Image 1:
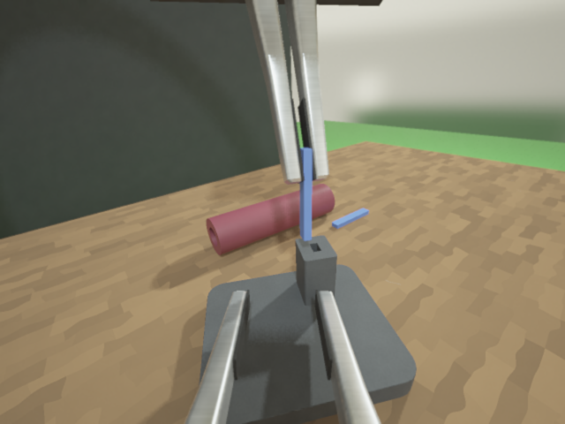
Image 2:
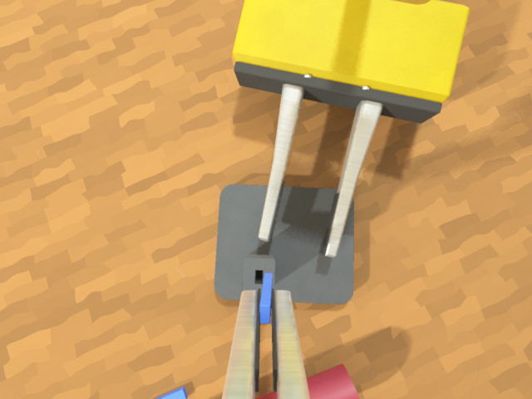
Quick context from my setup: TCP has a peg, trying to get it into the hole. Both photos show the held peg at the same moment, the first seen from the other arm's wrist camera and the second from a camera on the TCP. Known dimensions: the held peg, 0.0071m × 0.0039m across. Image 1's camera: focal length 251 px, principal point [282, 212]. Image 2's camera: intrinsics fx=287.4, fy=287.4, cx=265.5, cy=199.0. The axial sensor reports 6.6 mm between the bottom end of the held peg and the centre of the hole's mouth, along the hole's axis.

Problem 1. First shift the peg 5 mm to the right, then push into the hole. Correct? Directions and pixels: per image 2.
Not yet. That move goes the wrong way. Tilt the peg's rear end 3 deg to the right and 8 deg toward the top of the picture, pivoting on its tip. Turn it 3 deg clockwise, as seen from its rear end. Shift the peg 5 mm to the left. Then slide it straight in.
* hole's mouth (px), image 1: [315, 247]
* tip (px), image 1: [305, 238]
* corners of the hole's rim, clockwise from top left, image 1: [309, 243], [316, 242], [321, 250], [313, 251]
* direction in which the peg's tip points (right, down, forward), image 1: [0.03, 0.95, 0.32]
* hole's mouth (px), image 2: [259, 277]
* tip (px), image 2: [268, 279]
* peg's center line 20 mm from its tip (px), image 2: [267, 292]
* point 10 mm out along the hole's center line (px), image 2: [258, 279]
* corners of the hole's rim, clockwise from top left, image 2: [255, 270], [263, 270], [262, 284], [254, 283]
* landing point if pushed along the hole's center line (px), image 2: [268, 277]
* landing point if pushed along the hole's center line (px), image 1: [305, 248]
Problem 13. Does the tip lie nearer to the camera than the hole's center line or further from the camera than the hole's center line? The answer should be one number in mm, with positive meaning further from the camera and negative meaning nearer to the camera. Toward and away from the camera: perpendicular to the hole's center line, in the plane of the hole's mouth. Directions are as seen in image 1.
-1
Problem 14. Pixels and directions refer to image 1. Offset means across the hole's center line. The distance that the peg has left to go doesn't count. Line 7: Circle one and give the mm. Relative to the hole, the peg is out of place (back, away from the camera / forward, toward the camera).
Forward, toward the camera, 1 mm
